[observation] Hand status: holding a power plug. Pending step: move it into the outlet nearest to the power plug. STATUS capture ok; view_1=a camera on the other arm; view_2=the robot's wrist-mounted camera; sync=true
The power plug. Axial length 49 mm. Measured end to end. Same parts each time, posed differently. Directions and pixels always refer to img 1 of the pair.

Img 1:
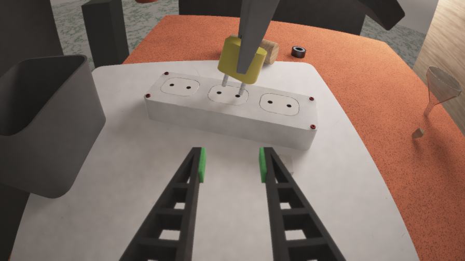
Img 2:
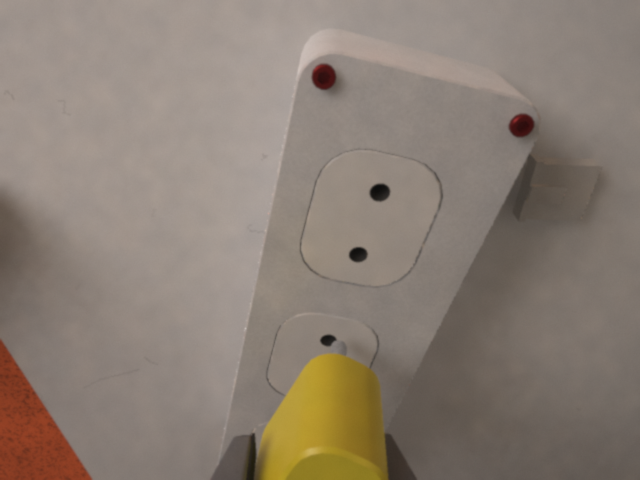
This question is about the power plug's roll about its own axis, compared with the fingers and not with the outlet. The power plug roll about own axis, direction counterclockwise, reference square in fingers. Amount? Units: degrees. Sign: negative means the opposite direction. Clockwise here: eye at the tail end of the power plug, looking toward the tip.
-28
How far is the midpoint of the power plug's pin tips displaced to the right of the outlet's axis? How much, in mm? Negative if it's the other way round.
3
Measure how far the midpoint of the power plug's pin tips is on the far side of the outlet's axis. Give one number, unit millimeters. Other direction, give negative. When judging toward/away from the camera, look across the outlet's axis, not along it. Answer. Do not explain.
-1
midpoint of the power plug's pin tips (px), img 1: [231, 90]
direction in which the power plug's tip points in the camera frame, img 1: [-0.26, 0.73, 0.63]

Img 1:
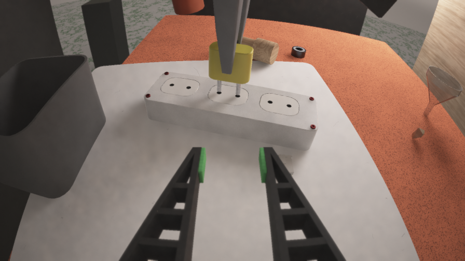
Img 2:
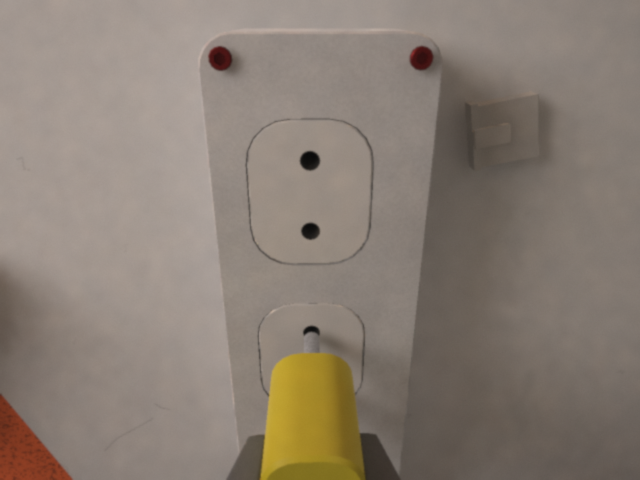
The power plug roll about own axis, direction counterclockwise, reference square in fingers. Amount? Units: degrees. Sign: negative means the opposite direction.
0
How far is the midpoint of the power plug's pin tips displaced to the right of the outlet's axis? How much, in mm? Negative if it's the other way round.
0
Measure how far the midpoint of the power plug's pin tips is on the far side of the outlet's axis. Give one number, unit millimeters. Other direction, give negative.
0
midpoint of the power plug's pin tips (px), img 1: [228, 92]
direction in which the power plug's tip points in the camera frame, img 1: [-0.06, 0.72, 0.69]

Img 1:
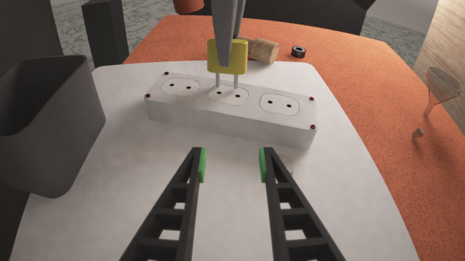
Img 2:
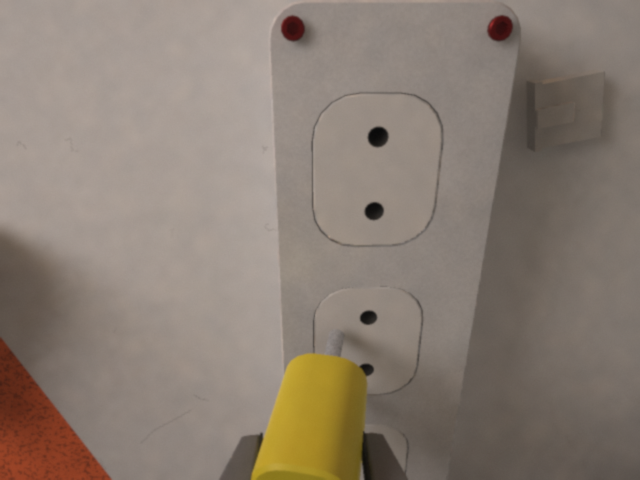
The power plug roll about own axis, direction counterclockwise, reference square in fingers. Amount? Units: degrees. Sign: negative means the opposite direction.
0
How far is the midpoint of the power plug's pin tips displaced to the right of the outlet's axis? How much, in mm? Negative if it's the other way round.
-2
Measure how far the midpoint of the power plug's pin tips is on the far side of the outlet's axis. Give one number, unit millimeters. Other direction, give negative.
10
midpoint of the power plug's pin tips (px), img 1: [226, 87]
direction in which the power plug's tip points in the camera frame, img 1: [-0.02, 0.85, 0.53]

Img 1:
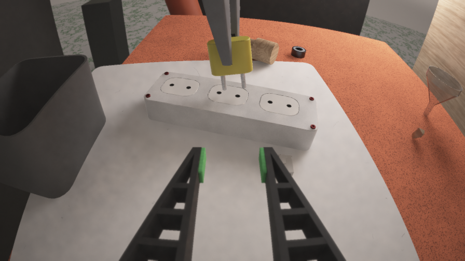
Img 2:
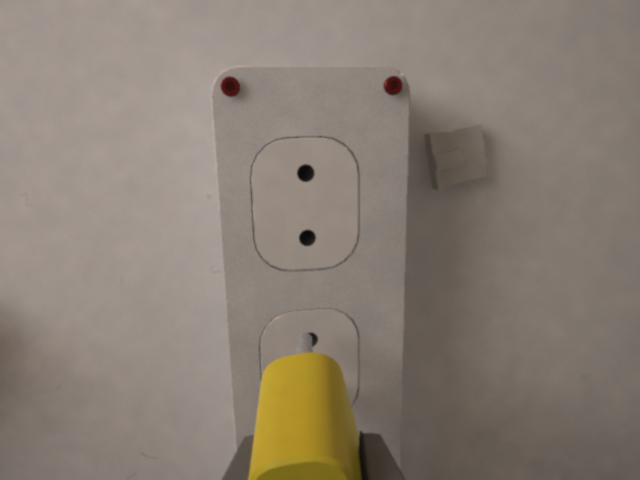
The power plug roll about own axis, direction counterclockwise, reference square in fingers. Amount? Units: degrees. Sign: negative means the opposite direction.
13
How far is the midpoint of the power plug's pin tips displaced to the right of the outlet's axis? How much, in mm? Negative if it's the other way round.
6
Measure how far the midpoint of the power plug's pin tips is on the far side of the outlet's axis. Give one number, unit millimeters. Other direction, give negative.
-1
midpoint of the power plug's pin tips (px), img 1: [234, 88]
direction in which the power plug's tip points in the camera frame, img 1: [0.11, 0.83, 0.55]

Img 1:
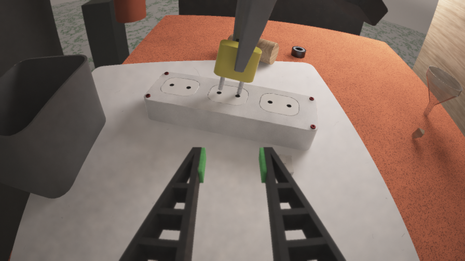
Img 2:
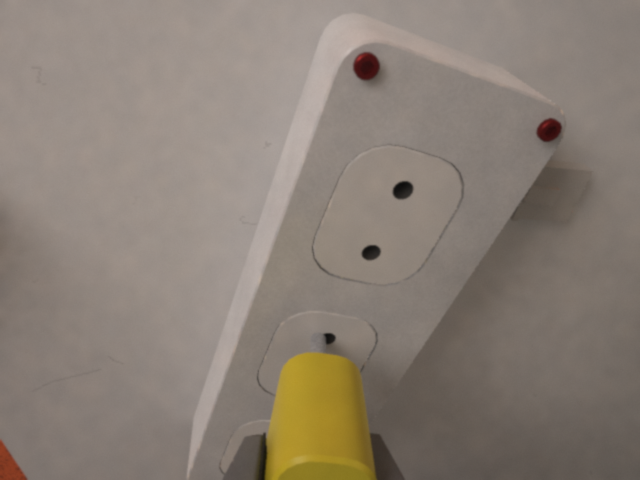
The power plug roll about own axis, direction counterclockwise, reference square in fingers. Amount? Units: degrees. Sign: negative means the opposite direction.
-11
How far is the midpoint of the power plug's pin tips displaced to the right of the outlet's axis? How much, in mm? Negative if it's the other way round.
1
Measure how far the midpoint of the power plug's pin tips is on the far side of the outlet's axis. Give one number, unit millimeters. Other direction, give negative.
2
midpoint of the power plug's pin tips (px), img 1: [229, 91]
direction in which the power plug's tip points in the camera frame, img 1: [-0.23, 0.77, 0.59]

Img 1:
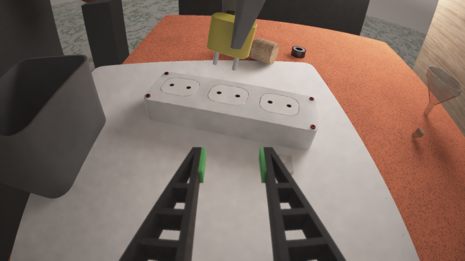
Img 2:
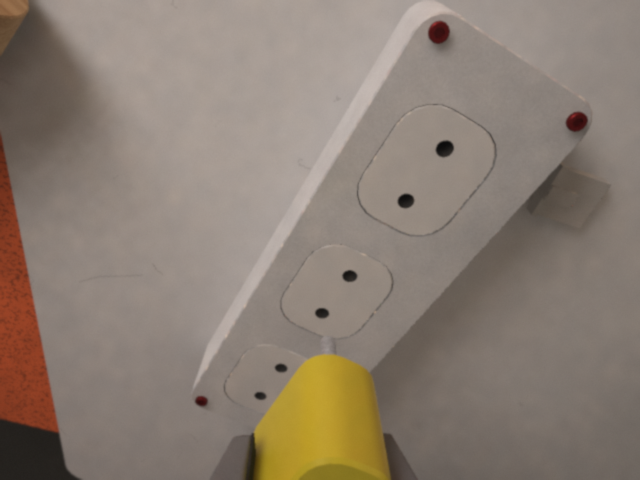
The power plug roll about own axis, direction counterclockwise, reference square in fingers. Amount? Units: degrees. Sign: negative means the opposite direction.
-31
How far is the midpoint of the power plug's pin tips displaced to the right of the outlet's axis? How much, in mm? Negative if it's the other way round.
-5
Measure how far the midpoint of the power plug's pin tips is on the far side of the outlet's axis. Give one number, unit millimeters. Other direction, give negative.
5
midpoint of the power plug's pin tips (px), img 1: [224, 67]
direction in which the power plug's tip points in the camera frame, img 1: [-0.19, 0.68, 0.70]
